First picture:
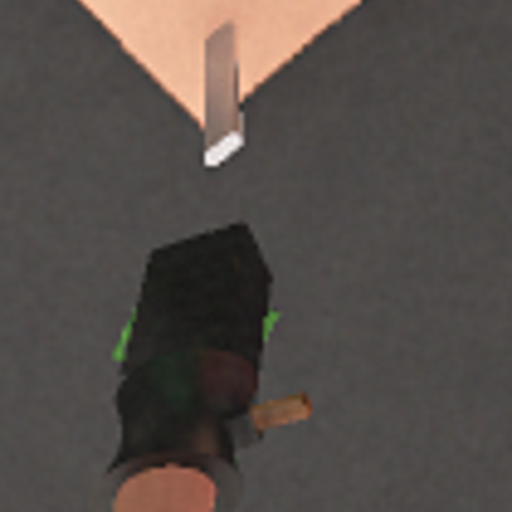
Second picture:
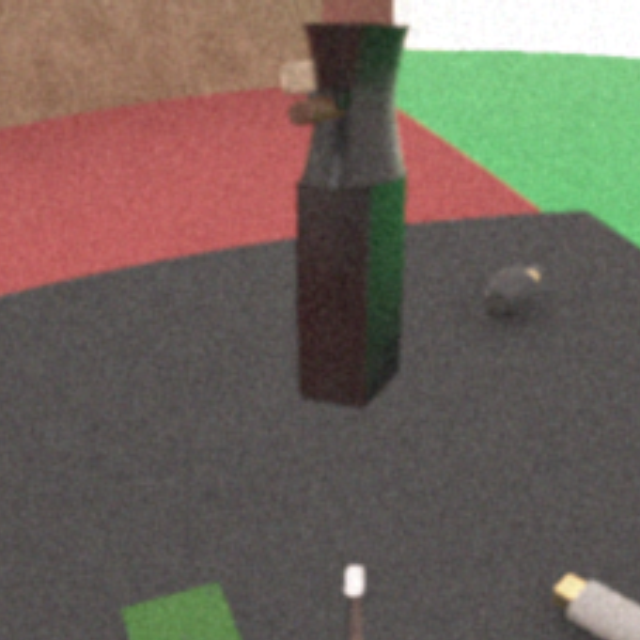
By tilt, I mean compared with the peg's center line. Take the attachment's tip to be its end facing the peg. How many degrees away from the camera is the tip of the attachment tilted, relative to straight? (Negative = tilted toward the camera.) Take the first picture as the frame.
-5°

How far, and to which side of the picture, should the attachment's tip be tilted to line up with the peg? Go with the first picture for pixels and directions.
6° to the left

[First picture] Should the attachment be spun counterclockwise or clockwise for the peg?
Counterclockwise

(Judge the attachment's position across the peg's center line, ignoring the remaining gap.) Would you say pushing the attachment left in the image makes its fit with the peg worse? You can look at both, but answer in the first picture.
Yes

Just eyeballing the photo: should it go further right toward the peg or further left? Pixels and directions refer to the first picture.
It should go further right.

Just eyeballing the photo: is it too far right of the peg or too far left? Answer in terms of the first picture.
It's too far left.

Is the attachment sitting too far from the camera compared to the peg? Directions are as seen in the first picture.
Yes

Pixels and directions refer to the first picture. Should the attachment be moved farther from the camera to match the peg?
No
